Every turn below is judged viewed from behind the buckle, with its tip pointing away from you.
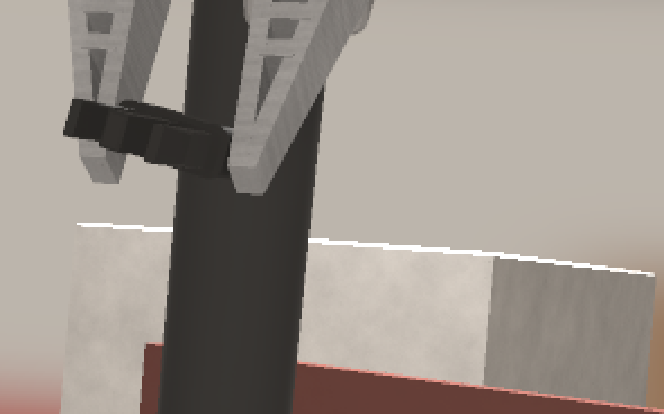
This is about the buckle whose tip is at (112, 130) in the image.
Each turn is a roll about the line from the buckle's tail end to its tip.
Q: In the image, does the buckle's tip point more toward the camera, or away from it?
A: toward
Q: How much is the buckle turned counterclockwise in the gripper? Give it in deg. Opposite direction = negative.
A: 14
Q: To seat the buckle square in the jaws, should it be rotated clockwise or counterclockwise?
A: clockwise
